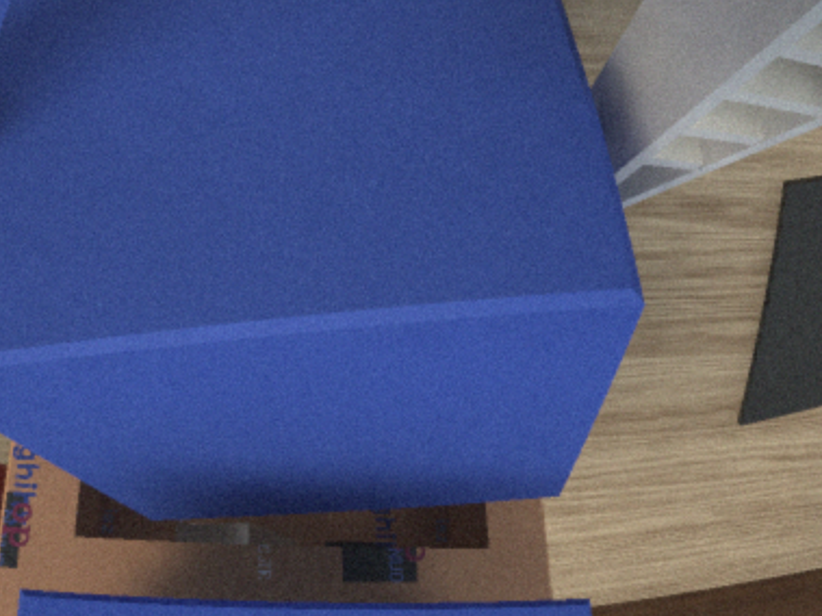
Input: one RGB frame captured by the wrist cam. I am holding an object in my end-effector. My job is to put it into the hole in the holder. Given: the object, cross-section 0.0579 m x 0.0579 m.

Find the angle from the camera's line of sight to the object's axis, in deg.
28°
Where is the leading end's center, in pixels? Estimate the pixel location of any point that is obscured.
(344, 324)
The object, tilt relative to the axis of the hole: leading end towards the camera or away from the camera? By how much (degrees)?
away, 9°
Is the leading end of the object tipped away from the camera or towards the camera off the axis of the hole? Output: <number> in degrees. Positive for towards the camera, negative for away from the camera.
-9
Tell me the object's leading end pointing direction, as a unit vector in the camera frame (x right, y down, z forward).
[0.20, 0.34, 0.92]
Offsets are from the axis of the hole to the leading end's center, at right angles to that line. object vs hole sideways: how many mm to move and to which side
7.6 mm, left
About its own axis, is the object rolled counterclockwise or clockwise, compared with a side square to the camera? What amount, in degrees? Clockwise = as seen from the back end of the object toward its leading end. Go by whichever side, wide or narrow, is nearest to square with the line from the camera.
clockwise, 16°
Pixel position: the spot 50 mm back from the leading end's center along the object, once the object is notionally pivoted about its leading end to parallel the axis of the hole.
(417, 67)
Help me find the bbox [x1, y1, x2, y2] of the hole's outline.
[74, 204, 489, 548]
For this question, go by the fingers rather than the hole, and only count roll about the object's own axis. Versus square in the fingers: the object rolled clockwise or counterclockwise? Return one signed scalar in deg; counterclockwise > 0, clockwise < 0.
0
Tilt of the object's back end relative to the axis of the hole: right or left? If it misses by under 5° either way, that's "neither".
left
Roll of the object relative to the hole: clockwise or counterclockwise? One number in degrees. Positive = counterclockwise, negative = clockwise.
0
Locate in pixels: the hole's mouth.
(287, 358)
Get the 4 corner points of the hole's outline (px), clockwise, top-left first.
(119, 204), (452, 224), (489, 548), (74, 536)
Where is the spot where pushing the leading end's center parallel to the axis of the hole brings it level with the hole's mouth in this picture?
(333, 362)
